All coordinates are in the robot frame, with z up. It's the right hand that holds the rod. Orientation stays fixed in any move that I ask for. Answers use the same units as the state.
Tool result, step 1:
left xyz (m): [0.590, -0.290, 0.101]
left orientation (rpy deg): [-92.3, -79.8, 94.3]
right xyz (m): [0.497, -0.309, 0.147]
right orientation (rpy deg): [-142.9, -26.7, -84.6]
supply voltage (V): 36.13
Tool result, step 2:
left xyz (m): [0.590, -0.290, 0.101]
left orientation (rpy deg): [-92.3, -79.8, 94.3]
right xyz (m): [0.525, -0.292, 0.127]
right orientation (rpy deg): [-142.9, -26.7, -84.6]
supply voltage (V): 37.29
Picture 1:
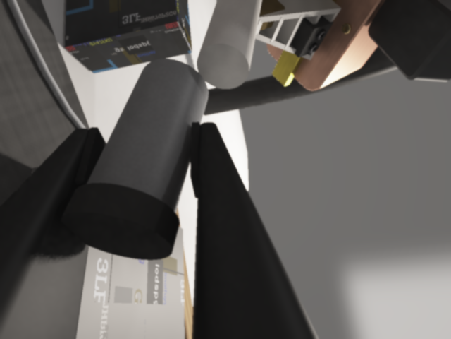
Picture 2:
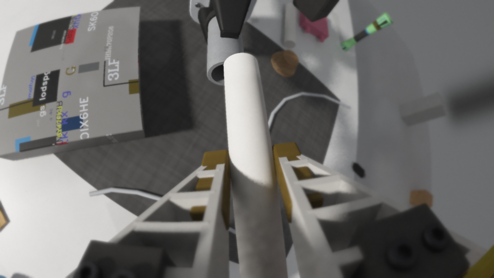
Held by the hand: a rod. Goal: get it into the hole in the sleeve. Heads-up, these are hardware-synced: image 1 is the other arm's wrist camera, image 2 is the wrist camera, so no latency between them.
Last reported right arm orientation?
[-142.9, -26.7, -84.6]
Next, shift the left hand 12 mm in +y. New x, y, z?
[0.590, -0.278, 0.101]
